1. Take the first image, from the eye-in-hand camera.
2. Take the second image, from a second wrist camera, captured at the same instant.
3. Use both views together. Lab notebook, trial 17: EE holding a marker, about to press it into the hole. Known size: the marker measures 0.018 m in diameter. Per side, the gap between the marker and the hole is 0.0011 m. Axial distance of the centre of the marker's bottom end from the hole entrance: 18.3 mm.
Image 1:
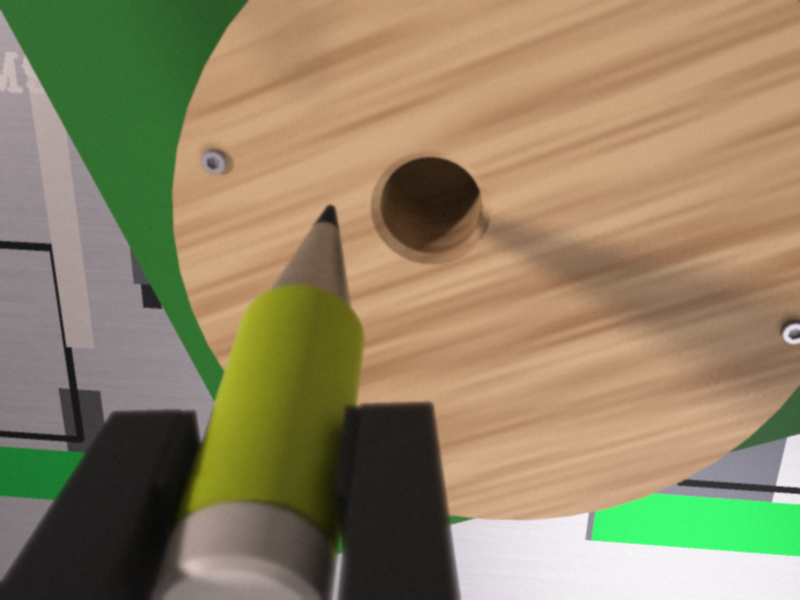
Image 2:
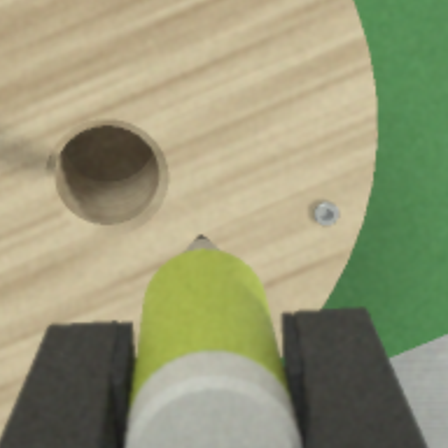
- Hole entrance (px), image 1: (430, 209)
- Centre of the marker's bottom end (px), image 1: (330, 209)
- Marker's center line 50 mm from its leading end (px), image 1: (292, 378)
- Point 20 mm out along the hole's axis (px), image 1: (423, 248)
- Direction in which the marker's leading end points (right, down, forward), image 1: [0.04, -0.54, 0.84]
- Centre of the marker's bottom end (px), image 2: (201, 239)
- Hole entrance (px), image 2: (107, 178)
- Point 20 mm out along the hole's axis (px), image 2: (105, 213)
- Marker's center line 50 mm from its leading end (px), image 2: (206, 331)
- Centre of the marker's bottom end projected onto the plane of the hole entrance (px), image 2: (195, 206)
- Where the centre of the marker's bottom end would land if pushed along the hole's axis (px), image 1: (345, 176)
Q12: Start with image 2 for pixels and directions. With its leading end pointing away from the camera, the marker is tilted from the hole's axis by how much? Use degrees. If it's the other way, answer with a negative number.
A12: 7
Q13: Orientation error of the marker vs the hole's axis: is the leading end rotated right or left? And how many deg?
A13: Right, 2°
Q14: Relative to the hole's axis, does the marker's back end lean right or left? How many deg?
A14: Left, 2°
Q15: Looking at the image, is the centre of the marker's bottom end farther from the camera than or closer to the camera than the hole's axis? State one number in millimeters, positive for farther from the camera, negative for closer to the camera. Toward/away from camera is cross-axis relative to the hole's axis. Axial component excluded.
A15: 7.0
